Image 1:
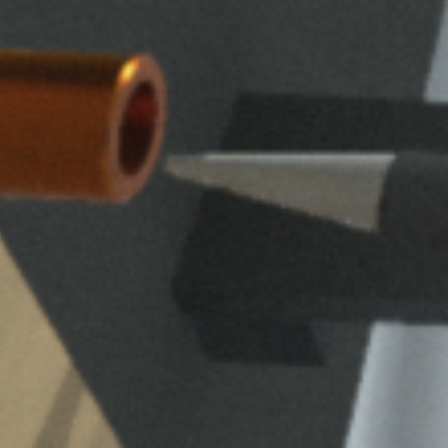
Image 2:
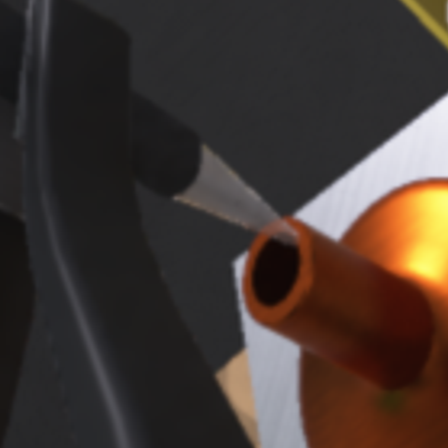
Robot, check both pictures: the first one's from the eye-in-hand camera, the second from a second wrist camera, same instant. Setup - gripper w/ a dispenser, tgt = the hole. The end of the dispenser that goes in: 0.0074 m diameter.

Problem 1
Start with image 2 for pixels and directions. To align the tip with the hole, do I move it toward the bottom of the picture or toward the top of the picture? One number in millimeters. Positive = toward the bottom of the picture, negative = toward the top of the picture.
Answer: 4

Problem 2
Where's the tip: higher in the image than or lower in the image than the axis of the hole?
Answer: higher

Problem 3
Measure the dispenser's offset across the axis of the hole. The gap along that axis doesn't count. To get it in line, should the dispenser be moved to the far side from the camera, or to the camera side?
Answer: To the far side from the camera, 4 mm.

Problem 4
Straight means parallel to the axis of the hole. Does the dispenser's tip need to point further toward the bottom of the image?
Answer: No

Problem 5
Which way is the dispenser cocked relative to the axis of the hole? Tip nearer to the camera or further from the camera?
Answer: further
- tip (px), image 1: [167, 163]
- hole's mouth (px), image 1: [138, 127]
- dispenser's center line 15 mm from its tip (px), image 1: [316, 183]
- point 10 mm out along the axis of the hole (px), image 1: [240, 132]
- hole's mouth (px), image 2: [275, 269]
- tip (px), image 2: [295, 240]
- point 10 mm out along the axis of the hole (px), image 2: [219, 238]
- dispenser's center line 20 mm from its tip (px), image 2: [191, 172]
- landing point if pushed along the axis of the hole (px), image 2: [304, 245]
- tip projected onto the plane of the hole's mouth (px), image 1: [150, 162]
